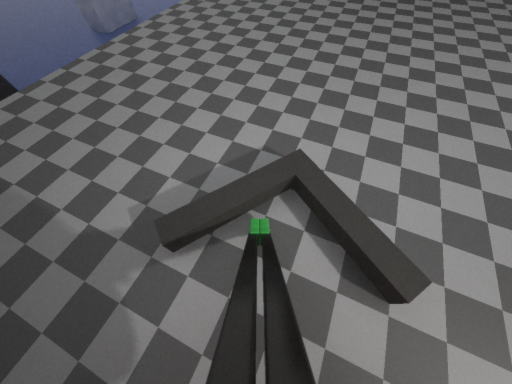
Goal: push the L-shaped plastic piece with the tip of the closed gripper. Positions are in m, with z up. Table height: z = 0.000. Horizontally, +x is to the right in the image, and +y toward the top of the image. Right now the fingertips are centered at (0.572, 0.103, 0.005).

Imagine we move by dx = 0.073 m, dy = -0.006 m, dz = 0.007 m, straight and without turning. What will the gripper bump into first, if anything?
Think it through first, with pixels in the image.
Path of the gripper's tip: (259, 224) to (360, 227)
Height above the table: 0.005 m to 0.012 m
After 0.047 m, a finger hits the L-shaped plastic piece at (332, 221).
Answer: The L-shaped plastic piece

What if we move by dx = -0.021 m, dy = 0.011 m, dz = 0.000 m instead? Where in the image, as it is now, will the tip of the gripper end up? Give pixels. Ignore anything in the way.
(233, 212)

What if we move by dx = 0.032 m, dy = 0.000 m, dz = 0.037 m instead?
(311, 201)
